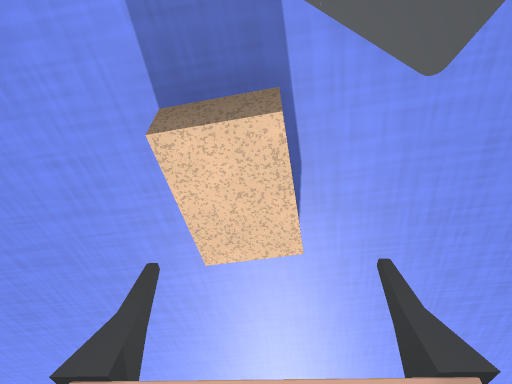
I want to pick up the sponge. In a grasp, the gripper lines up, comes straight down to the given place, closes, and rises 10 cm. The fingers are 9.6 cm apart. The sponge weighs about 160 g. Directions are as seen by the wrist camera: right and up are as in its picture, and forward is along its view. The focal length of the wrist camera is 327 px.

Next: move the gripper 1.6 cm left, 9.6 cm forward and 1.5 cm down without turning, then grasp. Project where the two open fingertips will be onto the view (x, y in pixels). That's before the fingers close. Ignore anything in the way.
[176, 256] and [307, 253]

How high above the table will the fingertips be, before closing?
1.2 cm

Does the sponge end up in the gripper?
No.
